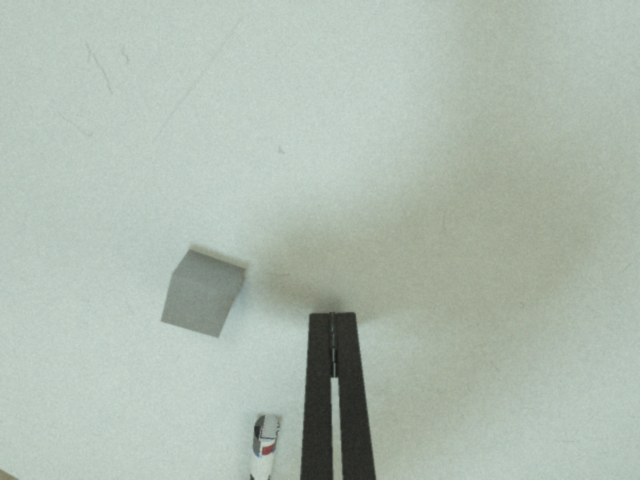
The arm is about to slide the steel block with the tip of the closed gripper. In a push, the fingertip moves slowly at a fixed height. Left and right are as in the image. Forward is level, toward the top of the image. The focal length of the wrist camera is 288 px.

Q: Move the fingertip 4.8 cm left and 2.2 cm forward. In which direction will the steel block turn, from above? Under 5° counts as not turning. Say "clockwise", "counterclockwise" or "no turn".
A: counterclockwise
